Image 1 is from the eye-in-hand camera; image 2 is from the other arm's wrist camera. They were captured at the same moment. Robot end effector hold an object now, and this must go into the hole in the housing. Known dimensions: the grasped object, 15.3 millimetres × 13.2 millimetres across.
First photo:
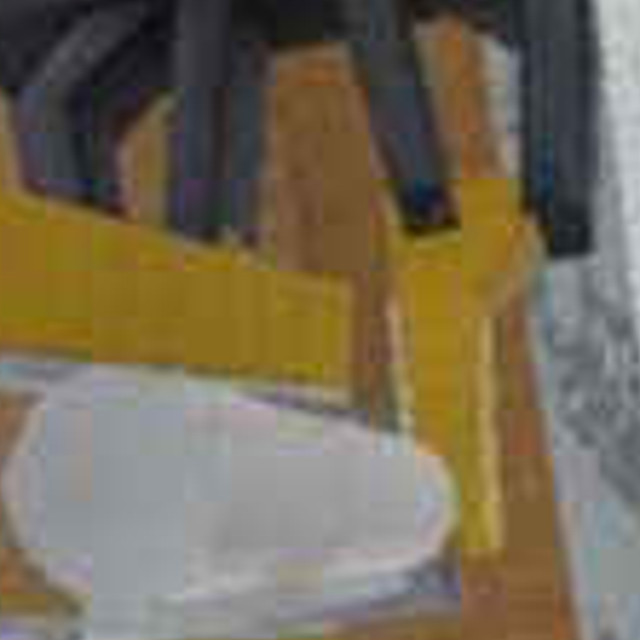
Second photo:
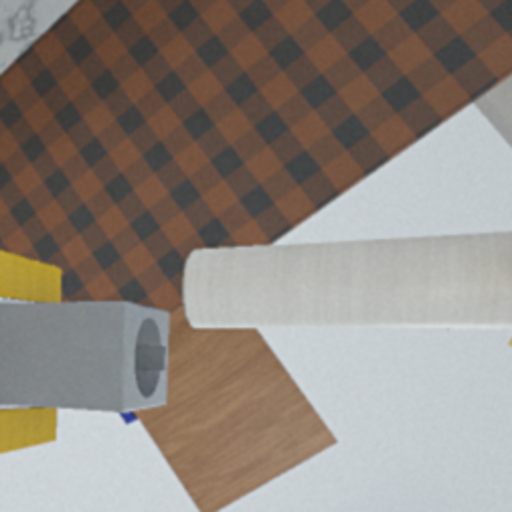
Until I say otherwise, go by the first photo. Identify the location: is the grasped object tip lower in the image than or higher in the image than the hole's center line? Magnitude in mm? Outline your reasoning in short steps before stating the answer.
Tip at (392, 503), hole at (296, 523)
Gap along the axis ≈ 7.6 mm
Pushed straight in, it lands at (405, 504)
Its miss has a component of 18.3 px up in the image
Scale that way ≈ 9.45 px/mm
Offset = 18.3 / 9.45 = 1.9 mm
Answer: Higher, 1.9 mm
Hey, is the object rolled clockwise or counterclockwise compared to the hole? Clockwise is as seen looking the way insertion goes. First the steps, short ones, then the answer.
Across its tip, its midline runs from (390, 574) to (394, 432)
Matched to the hole, that would run from (403, 574) to (381, 433)
So it's rolled about 10° clockwise
Answer: Clockwise
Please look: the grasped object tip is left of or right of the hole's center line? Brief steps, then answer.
Tip at (392, 503), hole at (296, 523)
Gap along the axis ≈ 7.6 mm
Pushed straight in, it lands at (405, 504)
Its miss has a component of 109.0 px right
Scale that way ≈ 9.25 px/mm
Offset = 109.0 / 9.25 = 11.8 mm
Answer: Right
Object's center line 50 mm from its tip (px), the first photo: (266, 496)
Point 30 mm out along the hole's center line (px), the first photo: (216, 523)
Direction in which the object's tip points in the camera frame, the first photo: [0.20, -0.01, 0.98]
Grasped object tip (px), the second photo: (193, 289)
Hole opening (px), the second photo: (148, 357)
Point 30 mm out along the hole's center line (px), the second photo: (333, 362)
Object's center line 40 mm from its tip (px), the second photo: (474, 281)
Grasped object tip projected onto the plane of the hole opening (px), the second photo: (150, 290)
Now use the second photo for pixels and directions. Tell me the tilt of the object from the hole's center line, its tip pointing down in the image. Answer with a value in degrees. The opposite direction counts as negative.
0
